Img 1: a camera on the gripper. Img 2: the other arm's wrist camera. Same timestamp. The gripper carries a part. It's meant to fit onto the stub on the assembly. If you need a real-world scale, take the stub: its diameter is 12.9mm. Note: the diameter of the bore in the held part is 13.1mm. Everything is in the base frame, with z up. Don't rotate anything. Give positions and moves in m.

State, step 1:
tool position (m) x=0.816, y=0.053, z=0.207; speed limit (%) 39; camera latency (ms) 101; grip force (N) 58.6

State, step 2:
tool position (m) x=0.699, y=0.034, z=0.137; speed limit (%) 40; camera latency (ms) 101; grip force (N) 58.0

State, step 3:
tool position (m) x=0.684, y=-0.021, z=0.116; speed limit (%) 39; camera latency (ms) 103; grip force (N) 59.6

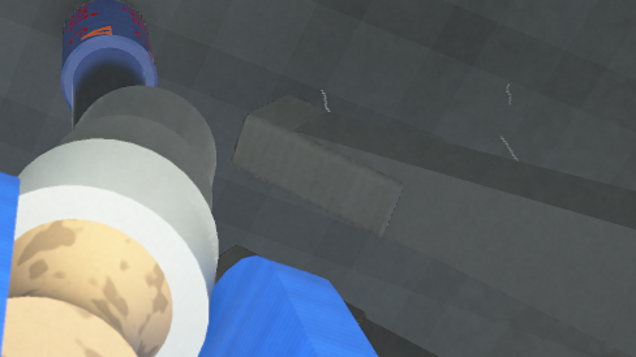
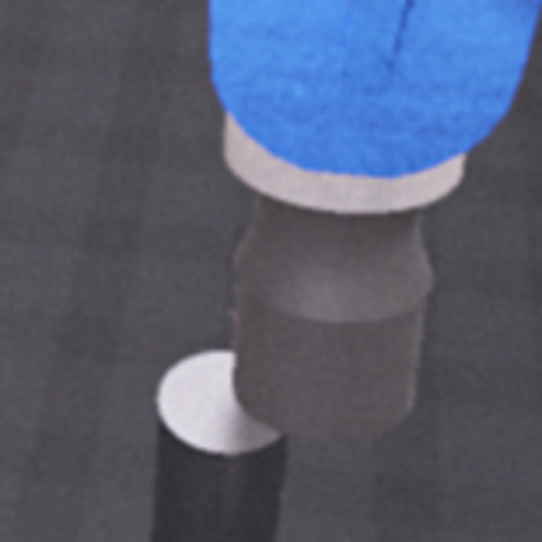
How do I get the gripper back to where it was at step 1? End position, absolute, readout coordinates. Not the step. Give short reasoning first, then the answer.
Now at x=0.684, y=-0.021, z=0.116
Move by x=0.132, y=0.074, z=0.091
x: 0.684 + 0.132 = 0.816
y: -0.021 + 0.074 = 0.053
z: 0.116 + 0.091 = 0.207
So: x=0.816, y=0.053, z=0.207
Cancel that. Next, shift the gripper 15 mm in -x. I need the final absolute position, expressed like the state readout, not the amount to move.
x=0.669, y=-0.021, z=0.116
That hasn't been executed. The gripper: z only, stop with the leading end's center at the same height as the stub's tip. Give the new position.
x=0.684, y=-0.021, z=0.114
